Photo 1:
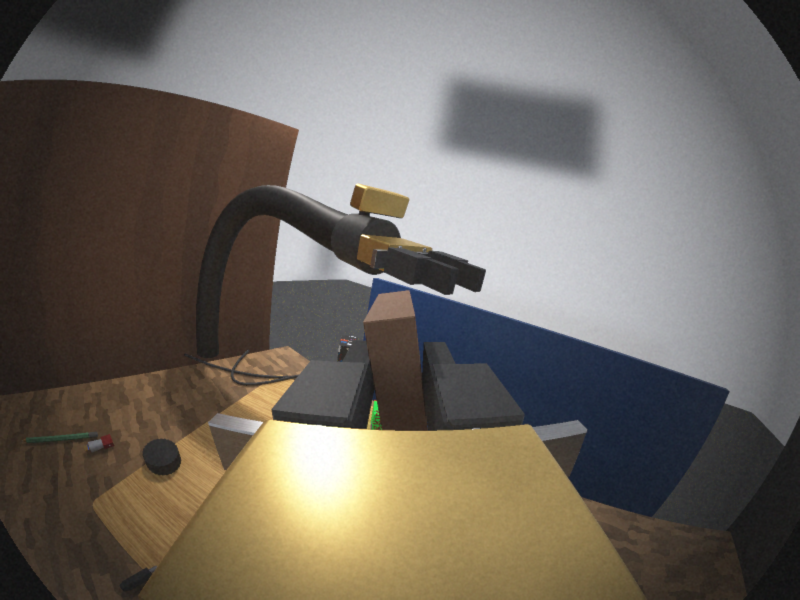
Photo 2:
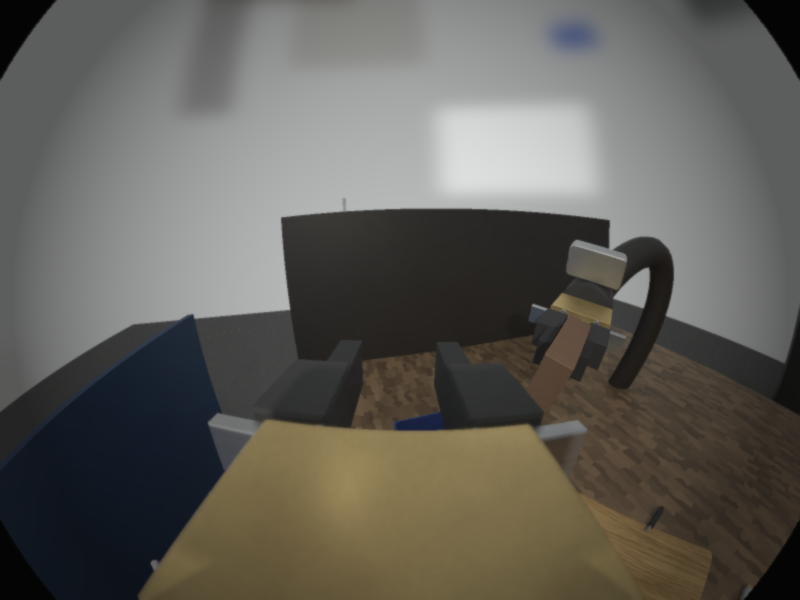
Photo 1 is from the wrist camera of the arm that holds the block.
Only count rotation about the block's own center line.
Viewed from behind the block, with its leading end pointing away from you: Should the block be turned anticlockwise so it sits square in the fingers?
no
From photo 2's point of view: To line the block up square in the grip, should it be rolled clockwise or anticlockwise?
anticlockwise
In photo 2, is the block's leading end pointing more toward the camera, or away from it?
toward
